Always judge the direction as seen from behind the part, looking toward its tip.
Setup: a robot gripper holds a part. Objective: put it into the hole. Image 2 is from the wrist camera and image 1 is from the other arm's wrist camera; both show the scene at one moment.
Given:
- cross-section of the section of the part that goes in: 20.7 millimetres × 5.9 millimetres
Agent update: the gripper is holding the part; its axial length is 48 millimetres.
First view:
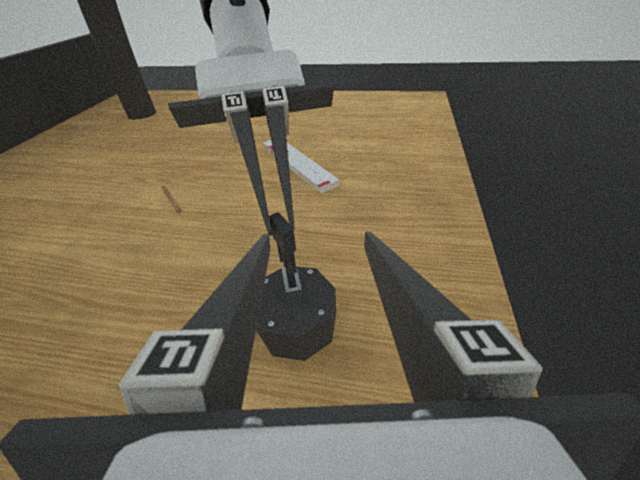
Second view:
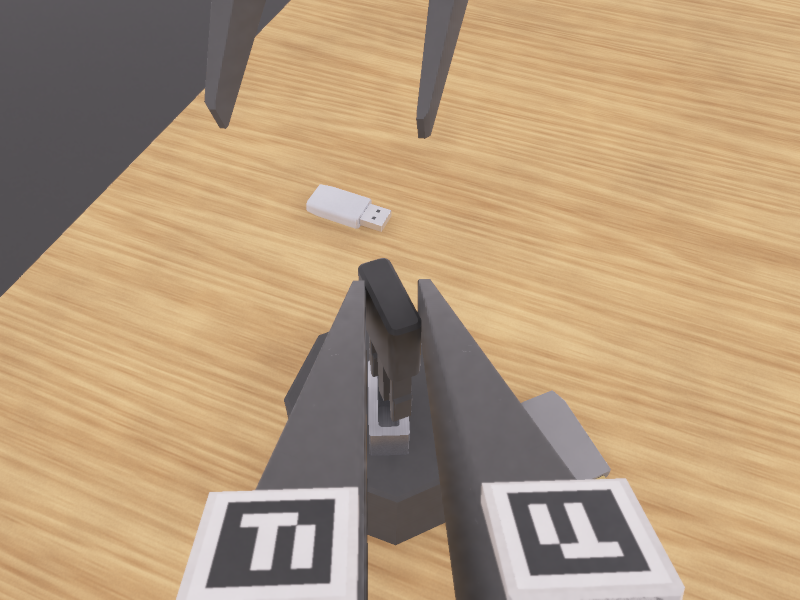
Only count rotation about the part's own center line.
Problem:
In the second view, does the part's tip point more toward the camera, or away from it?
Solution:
Away
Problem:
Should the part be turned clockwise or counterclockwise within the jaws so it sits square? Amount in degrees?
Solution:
19.5° clockwise
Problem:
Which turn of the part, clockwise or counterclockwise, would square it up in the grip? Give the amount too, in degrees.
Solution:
19.5° clockwise
